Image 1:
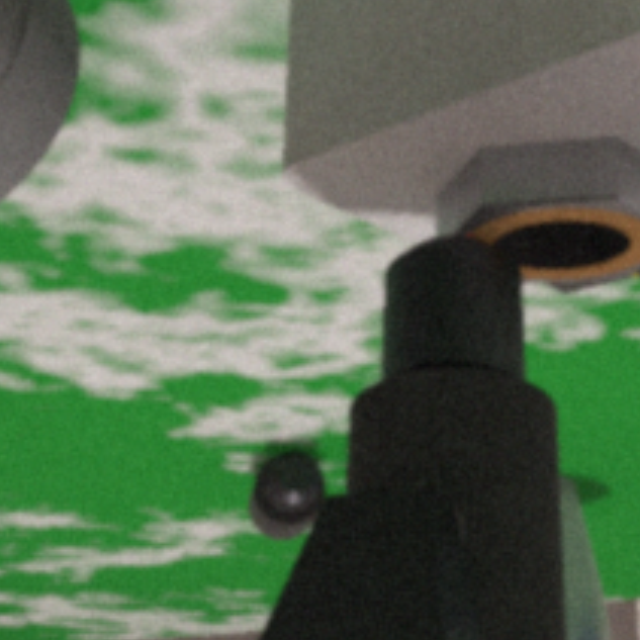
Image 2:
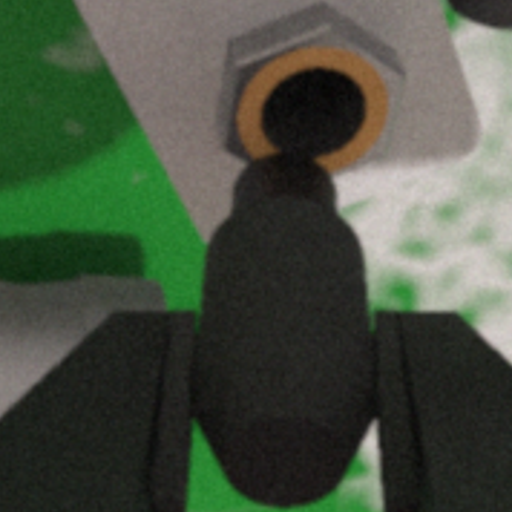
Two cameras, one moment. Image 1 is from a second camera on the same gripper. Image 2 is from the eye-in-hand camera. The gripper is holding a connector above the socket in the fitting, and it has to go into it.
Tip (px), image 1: x=453, y=260
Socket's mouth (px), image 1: x=561, y=245
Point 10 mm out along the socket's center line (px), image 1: x=566, y=359
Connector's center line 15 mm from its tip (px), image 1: x=453, y=425
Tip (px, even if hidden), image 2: x=284, y=188
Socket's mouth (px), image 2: x=313, y=113
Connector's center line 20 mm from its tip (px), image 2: x=284, y=301
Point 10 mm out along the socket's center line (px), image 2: x=331, y=166
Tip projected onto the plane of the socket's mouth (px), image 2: x=282, y=181
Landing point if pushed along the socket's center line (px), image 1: x=453, y=244

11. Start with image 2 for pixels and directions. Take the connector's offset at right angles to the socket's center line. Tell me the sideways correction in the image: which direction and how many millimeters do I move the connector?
Right, 5.4 mm

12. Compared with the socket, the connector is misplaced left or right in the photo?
Left

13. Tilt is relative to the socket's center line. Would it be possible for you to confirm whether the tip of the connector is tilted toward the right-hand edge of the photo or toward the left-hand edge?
It is tilted toward the right-hand edge.

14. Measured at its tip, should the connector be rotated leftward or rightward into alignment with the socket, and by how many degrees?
Leftward, 8°

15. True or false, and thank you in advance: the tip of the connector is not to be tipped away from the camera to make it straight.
True

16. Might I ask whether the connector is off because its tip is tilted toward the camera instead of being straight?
No

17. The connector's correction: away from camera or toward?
Toward the camera.

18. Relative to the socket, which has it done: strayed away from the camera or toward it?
away
